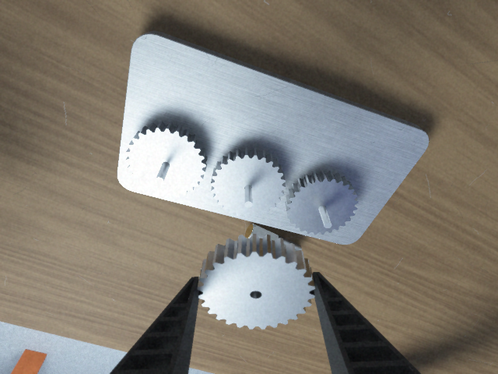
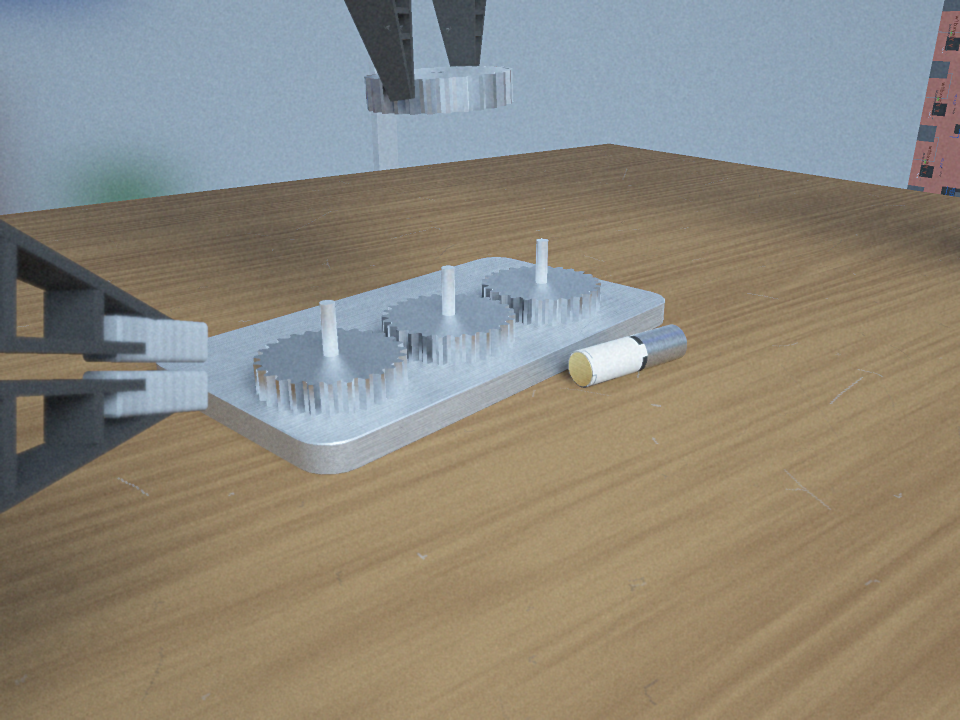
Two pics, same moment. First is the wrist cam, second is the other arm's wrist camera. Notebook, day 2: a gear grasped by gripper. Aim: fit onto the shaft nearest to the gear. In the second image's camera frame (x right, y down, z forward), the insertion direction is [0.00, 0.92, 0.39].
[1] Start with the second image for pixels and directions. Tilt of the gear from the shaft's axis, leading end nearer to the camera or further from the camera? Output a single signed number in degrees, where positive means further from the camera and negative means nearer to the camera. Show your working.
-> If it were straight, the gear would be seen about 85° from end-on
It's seen about 84° from end-on
Its back end leans 85 - 84 = 1° nearer to the camera, so its leading end points further from the camera
Answer: 1
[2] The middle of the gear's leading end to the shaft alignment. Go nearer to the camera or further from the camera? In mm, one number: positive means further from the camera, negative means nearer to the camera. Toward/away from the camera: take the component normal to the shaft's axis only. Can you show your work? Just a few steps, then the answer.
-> The second image: leading end at [440, 104], shaft at [447, 267]
The first image: leading end at [255, 275], shaft at [248, 204]
Let g be the gap along the axis, d the offset away from the second image's camera, and s the offset to the right in the second image
s ≈ -1.7 mm
In the second image it looks 57.5 mm out along the axis: 0.96 g + 0.27 d = 57.5
In the first image it looks 2.8 mm across the axis (right is positive): 0.9 d + 0.43 s = 2.8
Solving: g = 58.8 mm, d = 3.9 mm
Answer: -3.9
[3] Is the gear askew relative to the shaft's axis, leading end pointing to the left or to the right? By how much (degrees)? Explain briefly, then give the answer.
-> Leading end at [440, 104]
10 mm back along its center line: [438, 75]
If it were straight, that would be at [439, 75]
The difference has a component of 1.3 px to the left
At about 2.85 px/mm, that's 1.3 / 2.85 = 0.5 mm
Its back end leans asin(0.5 / 10) = 3° that way, so its leading end points to the right
Answer: right, 3°
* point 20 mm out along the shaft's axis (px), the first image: [249, 225]
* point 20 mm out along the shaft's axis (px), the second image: [447, 215]
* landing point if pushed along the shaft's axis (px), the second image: [443, 264]
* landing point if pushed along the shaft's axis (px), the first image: [252, 200]
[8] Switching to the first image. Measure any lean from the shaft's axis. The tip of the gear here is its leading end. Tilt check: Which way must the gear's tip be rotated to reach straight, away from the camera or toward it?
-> The tip must be rotated 2° toward the camera.
